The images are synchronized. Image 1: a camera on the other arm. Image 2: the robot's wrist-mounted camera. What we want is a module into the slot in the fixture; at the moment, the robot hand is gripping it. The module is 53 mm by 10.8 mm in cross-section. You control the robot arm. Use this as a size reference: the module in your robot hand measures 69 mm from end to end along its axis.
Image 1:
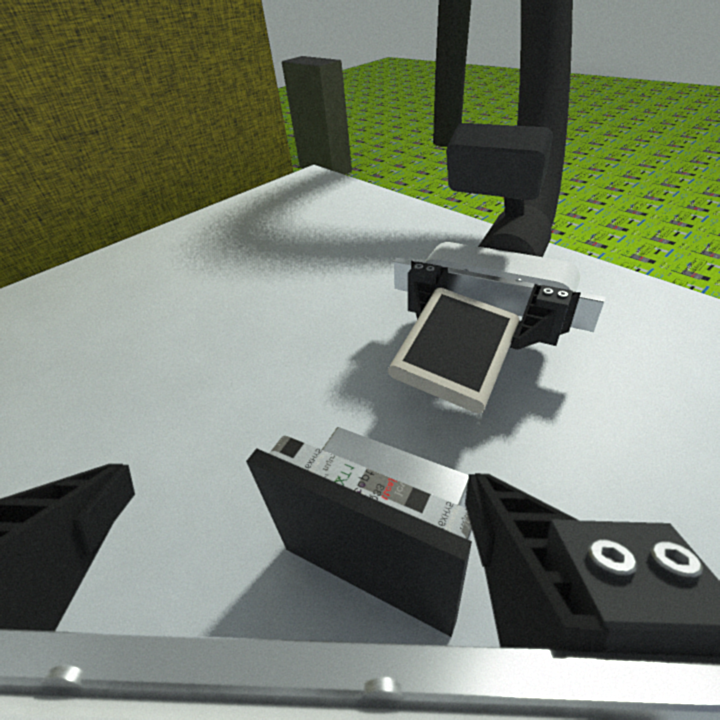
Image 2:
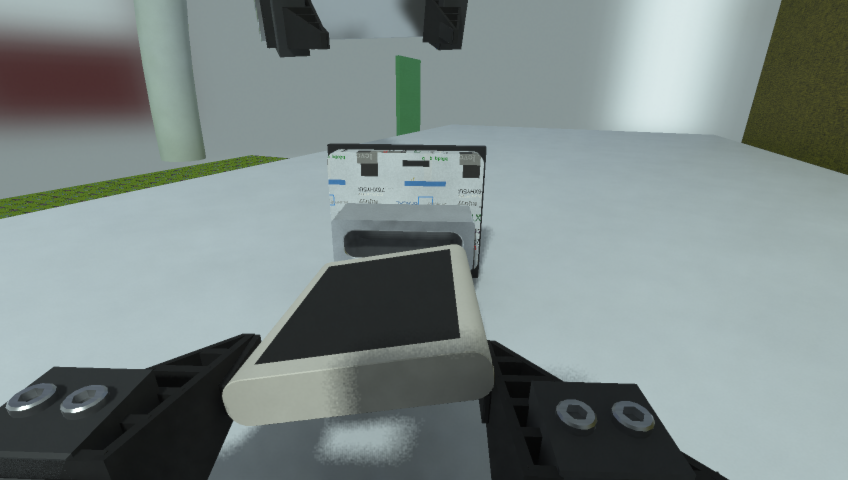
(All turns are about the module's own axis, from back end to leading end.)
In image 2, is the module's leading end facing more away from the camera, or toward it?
away
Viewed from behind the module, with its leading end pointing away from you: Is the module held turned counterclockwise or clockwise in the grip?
counterclockwise
